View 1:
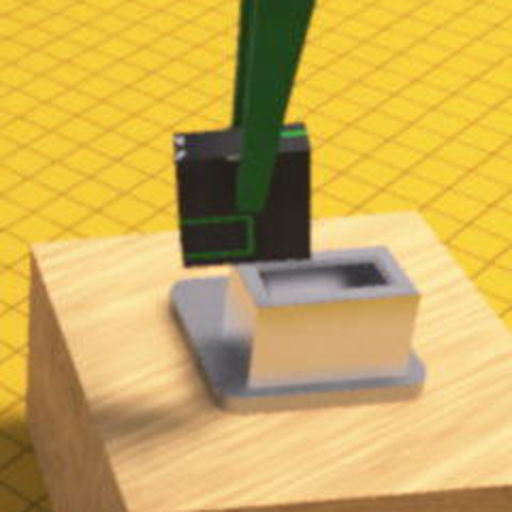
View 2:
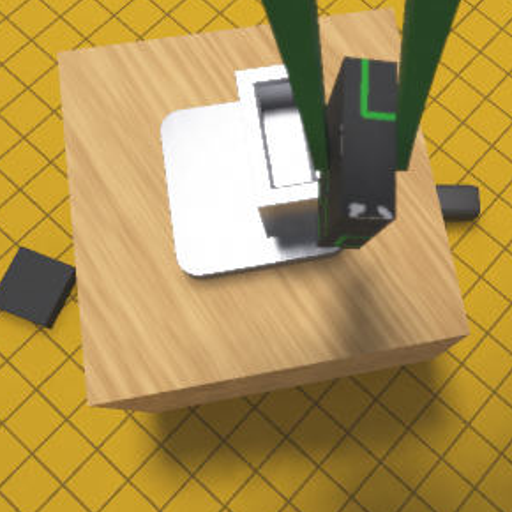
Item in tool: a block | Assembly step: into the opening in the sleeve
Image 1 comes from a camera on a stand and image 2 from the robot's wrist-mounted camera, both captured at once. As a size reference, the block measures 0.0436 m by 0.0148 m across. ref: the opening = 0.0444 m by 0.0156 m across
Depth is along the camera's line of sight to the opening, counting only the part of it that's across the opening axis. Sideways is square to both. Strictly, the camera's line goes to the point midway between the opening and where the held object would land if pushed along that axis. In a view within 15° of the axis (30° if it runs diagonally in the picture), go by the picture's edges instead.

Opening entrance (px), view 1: [323, 274]
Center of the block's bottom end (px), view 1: [243, 250]
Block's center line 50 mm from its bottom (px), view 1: [240, 144]
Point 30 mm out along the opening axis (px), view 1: [333, 208]
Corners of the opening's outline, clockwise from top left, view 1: [258, 267], [374, 258], [390, 282], [272, 292]
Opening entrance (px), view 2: [284, 131]
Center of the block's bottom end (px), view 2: [339, 186]
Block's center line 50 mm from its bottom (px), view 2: [368, 138]
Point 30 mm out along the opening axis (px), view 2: [278, 90]
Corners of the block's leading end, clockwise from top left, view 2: [319, 124], [361, 128], [358, 249], [316, 247]
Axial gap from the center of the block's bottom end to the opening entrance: 25.7 mm
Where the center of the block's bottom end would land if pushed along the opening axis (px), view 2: [338, 212]
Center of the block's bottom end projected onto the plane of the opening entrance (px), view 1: [237, 307]

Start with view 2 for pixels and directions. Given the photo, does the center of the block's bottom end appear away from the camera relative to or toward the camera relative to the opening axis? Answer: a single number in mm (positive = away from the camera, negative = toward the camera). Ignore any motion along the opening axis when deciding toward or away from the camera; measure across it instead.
-35.7

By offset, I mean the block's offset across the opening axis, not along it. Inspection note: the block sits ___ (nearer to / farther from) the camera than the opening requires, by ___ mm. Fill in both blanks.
Nearer to, 35.7 mm

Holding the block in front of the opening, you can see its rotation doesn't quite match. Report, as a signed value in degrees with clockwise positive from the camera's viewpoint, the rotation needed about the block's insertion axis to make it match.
-11 degrees

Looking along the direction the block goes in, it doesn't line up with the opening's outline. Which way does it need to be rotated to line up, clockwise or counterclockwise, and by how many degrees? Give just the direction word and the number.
counterclockwise 11

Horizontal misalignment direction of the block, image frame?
right

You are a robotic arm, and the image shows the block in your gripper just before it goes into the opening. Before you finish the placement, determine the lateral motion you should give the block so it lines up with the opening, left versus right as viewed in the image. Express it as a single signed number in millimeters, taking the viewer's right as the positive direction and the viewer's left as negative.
-18.8 mm

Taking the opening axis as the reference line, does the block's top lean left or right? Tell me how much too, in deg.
Right, 8°

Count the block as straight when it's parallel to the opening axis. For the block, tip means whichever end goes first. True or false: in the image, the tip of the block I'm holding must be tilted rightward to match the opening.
True

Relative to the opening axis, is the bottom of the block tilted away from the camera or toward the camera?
Away
